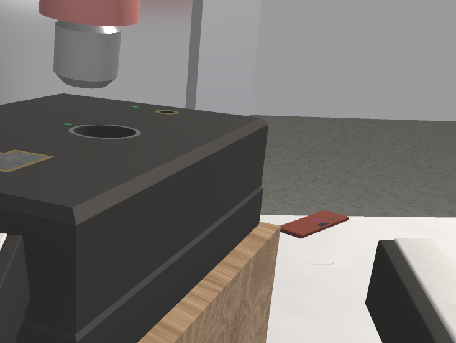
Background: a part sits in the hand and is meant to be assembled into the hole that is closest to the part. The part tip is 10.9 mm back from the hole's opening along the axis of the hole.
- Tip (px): (85, 82)
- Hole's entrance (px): (104, 131)
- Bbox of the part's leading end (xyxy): [62, 76, 107, 88]
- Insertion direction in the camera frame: [-0.05, 0.93, 0.35]
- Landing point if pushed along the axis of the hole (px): (84, 131)

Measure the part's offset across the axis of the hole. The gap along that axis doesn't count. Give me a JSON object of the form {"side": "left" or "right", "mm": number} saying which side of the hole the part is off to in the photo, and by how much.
{"side": "left", "mm": 4.6}

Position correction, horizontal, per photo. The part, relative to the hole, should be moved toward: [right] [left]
Right

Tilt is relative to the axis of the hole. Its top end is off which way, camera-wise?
Toward the camera.

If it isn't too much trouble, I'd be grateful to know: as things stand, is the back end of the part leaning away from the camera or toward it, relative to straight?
Toward

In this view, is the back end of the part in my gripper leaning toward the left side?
No

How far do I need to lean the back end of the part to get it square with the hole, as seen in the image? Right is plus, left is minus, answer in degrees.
-3°

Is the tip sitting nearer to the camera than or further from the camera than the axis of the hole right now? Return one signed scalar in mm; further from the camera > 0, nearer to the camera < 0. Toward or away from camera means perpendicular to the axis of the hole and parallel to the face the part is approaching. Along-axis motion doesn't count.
-0.9
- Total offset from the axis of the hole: 4.7 mm
